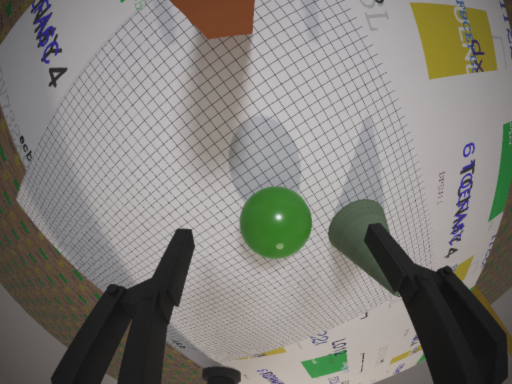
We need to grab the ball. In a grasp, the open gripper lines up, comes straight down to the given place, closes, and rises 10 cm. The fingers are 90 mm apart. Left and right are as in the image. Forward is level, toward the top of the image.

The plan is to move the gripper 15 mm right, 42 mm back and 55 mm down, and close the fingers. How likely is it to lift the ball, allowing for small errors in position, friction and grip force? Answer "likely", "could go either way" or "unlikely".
likely
